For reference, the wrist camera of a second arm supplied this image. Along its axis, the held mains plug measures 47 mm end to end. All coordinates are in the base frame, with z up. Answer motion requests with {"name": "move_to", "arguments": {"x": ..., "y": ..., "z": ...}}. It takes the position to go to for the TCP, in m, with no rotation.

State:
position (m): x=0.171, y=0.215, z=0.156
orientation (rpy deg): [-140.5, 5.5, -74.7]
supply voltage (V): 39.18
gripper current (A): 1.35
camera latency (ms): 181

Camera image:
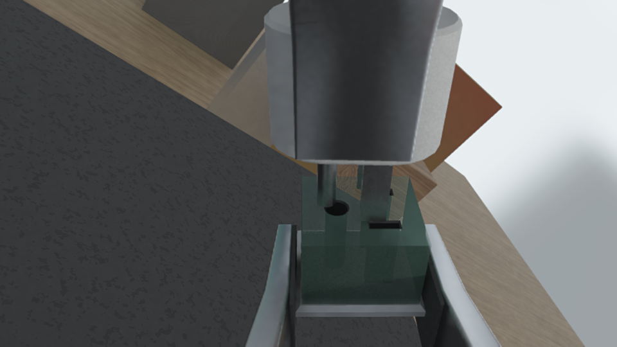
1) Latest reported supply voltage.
39.18 V
